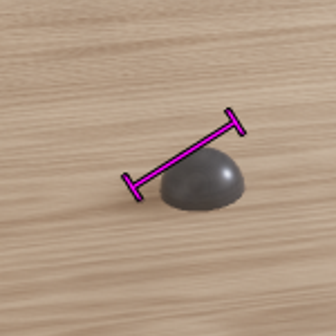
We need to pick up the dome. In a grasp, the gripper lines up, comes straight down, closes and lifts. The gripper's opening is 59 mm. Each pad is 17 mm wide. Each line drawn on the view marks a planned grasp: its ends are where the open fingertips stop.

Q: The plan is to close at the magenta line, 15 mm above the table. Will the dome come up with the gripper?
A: No
